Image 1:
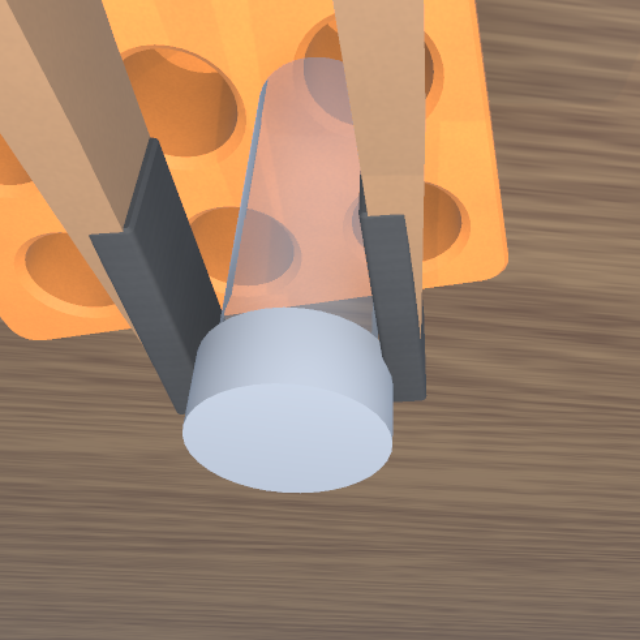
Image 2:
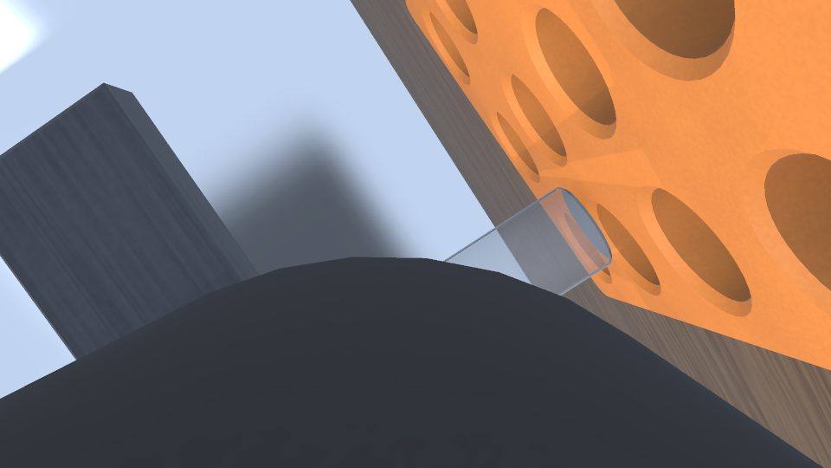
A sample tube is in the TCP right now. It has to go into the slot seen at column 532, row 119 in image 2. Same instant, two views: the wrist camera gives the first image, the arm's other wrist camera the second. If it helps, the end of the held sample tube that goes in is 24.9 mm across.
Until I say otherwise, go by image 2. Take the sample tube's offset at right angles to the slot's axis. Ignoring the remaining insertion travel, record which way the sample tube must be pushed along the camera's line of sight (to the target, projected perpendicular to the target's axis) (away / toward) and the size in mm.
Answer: Toward, 3.2 mm

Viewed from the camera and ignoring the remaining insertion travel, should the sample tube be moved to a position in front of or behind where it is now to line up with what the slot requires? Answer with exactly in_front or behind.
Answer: in_front

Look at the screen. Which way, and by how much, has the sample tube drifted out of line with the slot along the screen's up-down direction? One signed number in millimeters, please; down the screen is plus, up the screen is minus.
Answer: +31.0 mm

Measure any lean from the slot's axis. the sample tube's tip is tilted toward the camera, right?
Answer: yes

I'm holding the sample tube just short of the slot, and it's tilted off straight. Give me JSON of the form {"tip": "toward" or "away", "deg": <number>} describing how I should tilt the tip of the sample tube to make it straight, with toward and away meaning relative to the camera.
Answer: {"tip": "away", "deg": 2}

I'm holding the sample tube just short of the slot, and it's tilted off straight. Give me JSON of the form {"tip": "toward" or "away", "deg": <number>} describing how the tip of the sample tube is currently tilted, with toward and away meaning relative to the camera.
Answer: {"tip": "toward", "deg": 2}
